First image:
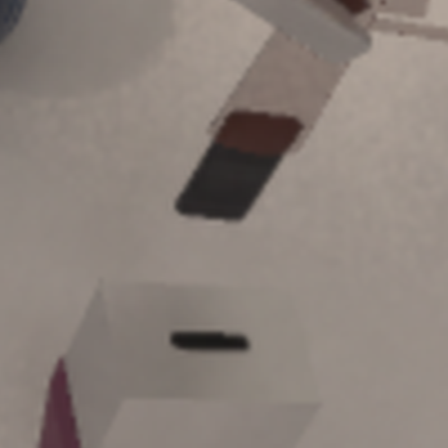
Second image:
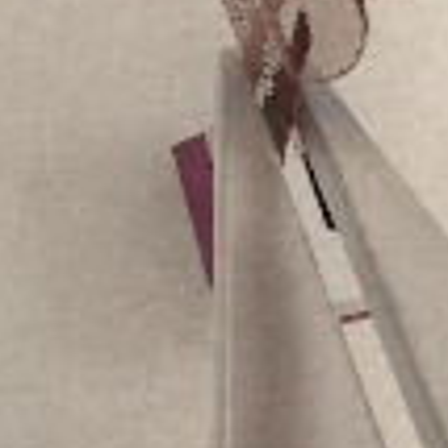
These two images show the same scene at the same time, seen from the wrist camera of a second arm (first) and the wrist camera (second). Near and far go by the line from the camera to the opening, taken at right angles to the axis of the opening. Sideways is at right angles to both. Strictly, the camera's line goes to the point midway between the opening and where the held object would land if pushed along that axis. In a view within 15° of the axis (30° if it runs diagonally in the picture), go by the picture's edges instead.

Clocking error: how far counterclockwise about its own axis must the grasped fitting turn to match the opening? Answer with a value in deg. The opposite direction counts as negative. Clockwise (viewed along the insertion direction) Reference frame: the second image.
-0.2
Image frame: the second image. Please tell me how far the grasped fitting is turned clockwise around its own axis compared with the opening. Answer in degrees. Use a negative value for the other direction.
-0.2
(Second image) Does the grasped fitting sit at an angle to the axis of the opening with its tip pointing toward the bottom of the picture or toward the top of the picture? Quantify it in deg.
5.6° down
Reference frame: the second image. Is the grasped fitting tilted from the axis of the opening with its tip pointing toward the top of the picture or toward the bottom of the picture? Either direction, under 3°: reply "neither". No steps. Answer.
Down
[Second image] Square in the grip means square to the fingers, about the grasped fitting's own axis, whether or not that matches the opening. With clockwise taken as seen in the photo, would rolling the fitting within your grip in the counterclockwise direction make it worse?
Yes
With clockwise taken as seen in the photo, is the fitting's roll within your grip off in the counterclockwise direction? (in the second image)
Yes
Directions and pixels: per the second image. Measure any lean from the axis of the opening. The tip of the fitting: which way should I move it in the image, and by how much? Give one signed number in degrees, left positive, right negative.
3.5°
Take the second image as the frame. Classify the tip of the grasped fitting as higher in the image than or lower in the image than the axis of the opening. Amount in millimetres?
3 mm lower
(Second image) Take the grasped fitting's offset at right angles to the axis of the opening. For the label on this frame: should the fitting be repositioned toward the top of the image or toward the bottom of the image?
Top
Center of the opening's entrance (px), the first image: (210, 341)
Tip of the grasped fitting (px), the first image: (208, 212)
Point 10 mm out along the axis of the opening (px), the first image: (241, 282)
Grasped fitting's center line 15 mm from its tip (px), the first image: (270, 113)
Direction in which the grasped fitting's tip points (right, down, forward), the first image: [-0.29, 0.60, 0.74]
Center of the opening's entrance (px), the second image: (324, 188)
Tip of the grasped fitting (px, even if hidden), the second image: (237, 199)
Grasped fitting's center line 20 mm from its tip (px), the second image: (256, 127)
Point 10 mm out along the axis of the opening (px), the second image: (345, 165)
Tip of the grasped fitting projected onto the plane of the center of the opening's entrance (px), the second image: (225, 215)
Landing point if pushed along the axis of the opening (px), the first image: (185, 257)
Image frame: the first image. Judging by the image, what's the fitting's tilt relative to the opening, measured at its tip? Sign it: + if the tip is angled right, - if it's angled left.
-4.0°
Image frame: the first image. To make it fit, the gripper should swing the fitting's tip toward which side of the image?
Right
